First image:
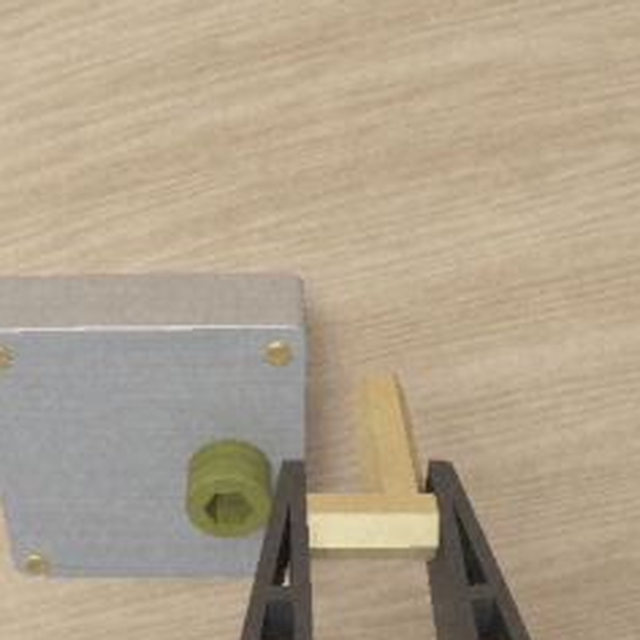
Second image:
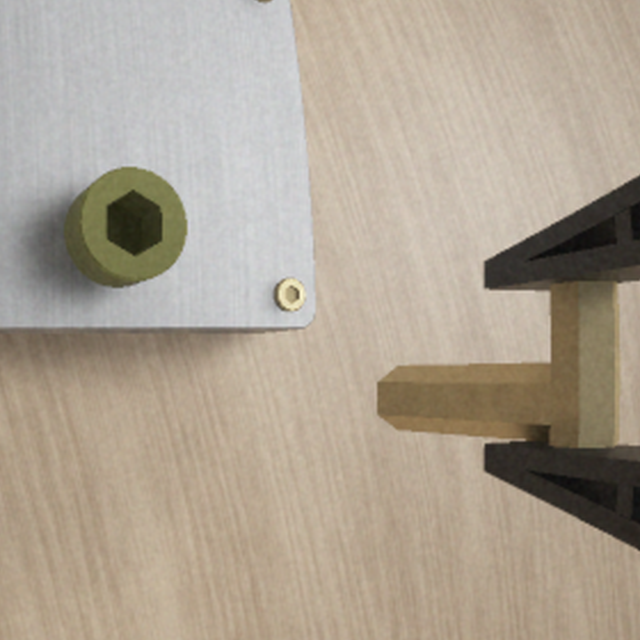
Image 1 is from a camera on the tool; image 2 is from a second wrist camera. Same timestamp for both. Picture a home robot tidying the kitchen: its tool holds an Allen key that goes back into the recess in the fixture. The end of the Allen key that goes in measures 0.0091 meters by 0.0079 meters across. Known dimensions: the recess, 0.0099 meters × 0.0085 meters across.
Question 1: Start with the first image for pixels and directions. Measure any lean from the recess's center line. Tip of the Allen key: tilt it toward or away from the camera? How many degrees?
Toward, 7°
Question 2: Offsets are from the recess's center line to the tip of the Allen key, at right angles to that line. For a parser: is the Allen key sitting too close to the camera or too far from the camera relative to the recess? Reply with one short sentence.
It is too close to the camera.
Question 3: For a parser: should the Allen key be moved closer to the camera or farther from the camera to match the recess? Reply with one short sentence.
It should be moved farther from the camera.
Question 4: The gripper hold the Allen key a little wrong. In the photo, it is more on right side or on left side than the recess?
Right side
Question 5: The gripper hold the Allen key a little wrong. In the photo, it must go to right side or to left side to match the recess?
Left side
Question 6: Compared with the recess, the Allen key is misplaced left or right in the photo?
Right
